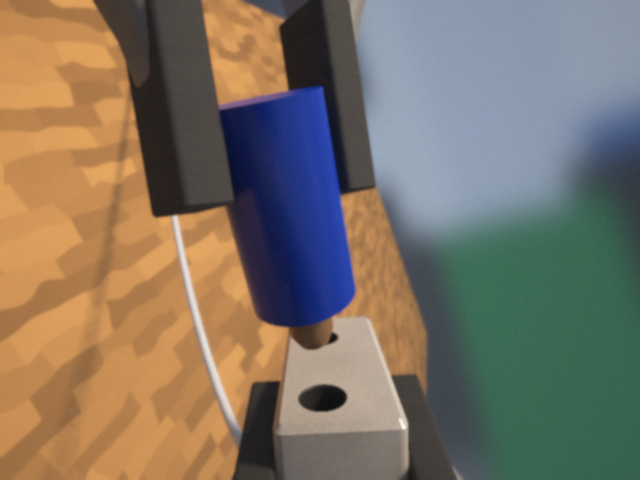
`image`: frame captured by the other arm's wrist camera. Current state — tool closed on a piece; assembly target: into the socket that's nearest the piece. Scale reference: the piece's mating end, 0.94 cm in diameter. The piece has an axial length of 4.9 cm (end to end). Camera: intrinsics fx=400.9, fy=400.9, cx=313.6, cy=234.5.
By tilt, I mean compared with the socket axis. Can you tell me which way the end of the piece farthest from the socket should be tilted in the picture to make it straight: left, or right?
Right
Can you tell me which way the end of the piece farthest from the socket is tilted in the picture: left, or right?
Left
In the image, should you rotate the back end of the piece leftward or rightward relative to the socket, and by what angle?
Rightward, 8°
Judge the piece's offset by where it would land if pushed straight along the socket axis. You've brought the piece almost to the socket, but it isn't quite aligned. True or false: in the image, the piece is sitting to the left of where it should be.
True
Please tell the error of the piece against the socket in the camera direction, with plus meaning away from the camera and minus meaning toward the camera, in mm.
+1 mm
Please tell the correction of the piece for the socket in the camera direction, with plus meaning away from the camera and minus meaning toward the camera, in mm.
-1 mm
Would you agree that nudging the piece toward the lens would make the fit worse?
No
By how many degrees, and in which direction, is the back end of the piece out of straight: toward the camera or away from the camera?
13°, toward the camera
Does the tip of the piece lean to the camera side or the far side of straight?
It leans to the far side, by 13°.
